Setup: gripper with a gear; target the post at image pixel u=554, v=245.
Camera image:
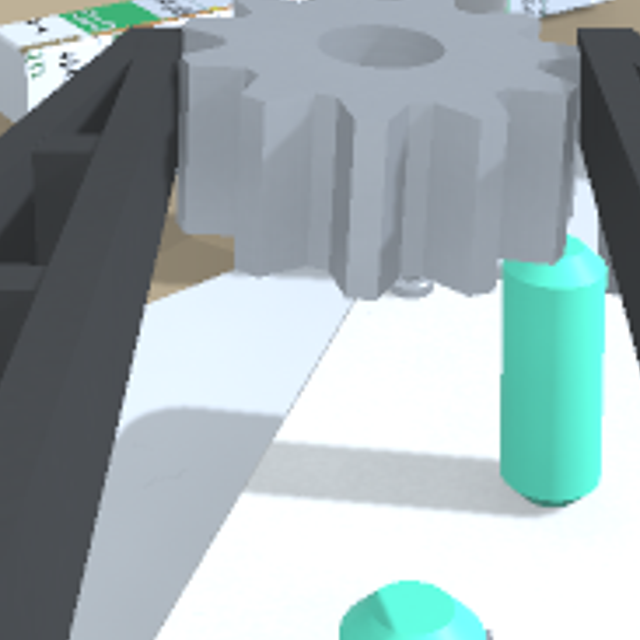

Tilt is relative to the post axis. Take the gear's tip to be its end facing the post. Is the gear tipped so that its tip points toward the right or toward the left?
Its tip points toward the left.
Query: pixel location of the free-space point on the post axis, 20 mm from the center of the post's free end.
[559, 24]
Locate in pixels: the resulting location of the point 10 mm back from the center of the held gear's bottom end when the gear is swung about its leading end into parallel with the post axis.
[371, 77]
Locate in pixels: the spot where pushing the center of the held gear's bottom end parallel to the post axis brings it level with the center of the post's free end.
[372, 380]
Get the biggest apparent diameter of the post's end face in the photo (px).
61
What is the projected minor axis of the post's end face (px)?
26
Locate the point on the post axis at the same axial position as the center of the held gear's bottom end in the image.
[557, 93]
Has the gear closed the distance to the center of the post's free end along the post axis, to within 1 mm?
no
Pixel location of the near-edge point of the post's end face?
[555, 258]
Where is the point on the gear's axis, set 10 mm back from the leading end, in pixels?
[378, 77]
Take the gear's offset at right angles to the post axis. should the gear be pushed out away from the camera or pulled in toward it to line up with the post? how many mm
pushed out away from the camera, 24.3 mm
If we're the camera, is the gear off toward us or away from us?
toward us
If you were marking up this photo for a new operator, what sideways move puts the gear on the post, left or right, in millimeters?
Right, 14.4 mm
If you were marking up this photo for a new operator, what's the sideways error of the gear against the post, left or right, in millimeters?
Left, 14.4 mm
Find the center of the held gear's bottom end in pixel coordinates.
[371, 207]
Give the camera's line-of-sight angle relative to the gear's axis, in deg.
66
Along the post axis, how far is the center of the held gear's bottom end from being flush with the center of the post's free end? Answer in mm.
13.8 mm
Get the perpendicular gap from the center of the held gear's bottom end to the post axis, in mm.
28.2
